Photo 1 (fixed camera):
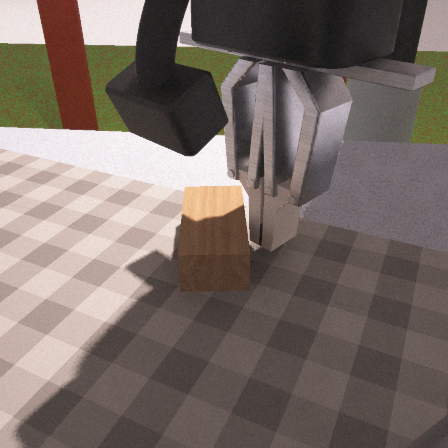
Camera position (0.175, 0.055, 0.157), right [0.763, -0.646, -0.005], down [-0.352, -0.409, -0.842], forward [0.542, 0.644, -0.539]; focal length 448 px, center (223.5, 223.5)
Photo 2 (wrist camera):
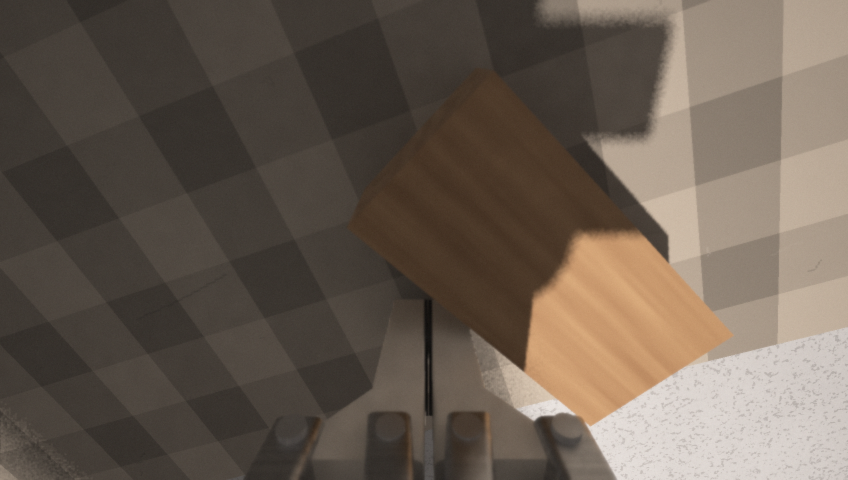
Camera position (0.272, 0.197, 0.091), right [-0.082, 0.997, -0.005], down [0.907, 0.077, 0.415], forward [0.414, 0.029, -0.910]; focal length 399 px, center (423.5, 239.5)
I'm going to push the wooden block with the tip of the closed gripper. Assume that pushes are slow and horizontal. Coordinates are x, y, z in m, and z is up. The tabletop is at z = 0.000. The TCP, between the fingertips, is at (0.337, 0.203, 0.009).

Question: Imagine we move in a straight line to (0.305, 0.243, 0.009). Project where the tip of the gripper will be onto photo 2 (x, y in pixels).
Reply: (620, 234)

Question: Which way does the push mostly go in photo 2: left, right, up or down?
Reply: right

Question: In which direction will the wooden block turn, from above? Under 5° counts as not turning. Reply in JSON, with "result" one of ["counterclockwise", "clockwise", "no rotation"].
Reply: {"result": "counterclockwise"}

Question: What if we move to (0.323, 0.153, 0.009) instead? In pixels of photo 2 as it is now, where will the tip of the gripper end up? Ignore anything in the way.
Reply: (222, 276)

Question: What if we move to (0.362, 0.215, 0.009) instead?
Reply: (461, 412)

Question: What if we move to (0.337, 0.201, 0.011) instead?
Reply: (420, 343)

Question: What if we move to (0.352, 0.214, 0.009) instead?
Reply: (462, 384)
